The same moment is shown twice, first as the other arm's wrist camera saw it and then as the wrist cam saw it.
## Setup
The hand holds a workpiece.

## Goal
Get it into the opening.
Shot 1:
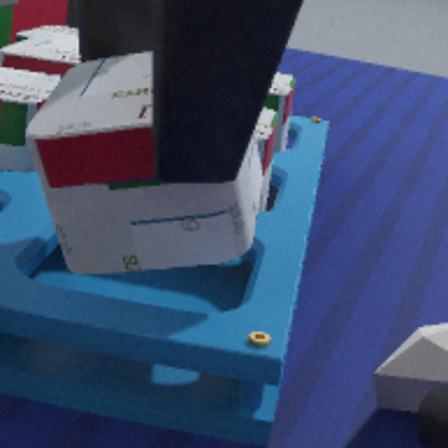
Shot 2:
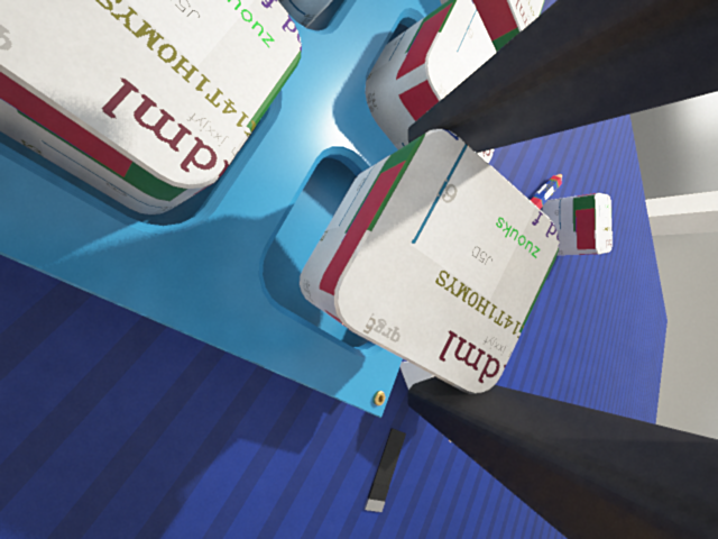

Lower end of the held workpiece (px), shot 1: (168, 219)
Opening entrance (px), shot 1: (146, 253)
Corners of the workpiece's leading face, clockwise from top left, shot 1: (105, 185), (263, 167), (247, 261), (63, 277)
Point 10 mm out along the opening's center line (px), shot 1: (150, 215)
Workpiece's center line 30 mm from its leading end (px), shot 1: (141, 107)
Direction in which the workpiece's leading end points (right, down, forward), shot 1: [0.15, 0.88, 0.44]
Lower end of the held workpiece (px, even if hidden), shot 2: (388, 262)
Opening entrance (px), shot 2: (358, 254)
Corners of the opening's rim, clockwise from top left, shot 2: (336, 136), (427, 234), (378, 360), (250, 286)
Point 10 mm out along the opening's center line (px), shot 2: (380, 253)
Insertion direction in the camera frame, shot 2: [-0.66, 0.00, 0.76]
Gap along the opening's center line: 9.8 mm
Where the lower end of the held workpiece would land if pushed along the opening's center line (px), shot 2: (367, 262)
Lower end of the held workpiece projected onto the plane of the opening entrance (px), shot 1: (164, 256)
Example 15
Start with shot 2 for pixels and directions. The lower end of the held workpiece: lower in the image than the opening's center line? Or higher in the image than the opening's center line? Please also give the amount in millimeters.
Lower, 2.7 mm
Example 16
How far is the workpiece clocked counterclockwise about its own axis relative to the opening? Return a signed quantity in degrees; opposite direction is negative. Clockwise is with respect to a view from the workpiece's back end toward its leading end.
1.6
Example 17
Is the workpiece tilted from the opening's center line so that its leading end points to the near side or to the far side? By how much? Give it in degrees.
Far side, 20.5 degrees
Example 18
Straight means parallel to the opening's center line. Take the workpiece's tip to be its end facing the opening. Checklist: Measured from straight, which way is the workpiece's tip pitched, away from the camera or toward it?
The tip is pitched 20.5° away from the camera.
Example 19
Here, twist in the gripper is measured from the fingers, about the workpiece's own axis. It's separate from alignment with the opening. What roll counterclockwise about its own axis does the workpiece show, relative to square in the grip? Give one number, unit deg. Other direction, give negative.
-29.9
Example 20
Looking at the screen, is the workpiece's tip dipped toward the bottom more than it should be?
No
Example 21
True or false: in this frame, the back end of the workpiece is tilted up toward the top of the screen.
False
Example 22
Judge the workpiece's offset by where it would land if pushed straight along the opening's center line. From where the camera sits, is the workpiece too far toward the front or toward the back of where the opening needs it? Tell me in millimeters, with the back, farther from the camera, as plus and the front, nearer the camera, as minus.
+3.8 mm
